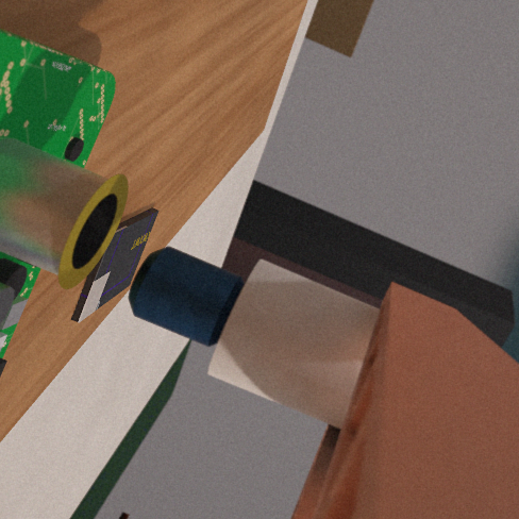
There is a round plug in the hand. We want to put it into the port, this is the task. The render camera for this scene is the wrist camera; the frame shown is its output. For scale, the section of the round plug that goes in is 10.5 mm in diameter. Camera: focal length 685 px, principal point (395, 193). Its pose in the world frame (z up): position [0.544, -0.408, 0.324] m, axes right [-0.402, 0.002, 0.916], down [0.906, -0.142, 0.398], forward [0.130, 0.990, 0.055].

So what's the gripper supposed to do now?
Shift the round plug 3.2 mm toward the top of the picture and 2.1 mm nearer to the camera. Then slide it straight in.
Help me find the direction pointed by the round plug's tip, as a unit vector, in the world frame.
[0.00, 0.00, -1.00]
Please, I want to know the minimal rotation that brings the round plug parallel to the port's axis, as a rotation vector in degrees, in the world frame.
[0, 0, 0]
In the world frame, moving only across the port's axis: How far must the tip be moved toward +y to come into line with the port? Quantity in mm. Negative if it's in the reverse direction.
-0.8
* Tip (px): (142, 276)
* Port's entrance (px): (95, 231)
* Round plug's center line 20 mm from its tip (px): (275, 332)
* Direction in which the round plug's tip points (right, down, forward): [-0.92, -0.40, -0.06]
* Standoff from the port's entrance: 7.9 mm
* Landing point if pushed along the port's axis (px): (88, 254)
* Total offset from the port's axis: 3.8 mm
